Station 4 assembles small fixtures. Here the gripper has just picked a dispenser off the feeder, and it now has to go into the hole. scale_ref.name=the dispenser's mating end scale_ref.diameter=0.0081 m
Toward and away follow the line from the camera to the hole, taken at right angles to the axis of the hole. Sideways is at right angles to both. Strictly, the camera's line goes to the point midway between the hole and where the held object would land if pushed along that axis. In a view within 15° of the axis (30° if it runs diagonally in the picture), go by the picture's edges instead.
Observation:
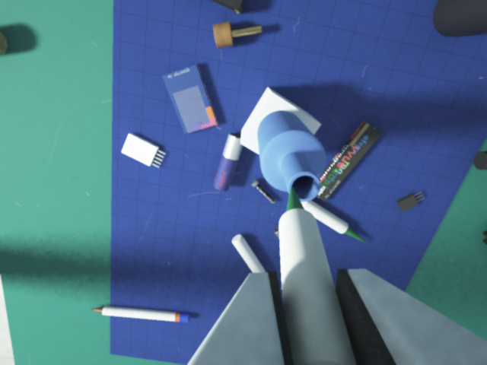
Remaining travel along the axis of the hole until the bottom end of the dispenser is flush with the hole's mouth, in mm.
1.2 mm

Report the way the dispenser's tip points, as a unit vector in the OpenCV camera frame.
[0.09, -0.39, 0.92]

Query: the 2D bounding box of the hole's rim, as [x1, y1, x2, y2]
[291, 175, 317, 199]

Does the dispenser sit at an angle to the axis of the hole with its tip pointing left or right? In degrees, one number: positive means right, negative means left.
+4

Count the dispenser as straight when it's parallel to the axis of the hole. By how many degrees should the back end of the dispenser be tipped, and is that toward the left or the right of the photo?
4°, toward the right.

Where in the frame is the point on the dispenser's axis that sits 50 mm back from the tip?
(305, 274)

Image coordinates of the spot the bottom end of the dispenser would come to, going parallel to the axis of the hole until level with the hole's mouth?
(291, 187)

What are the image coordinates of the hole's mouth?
(304, 187)
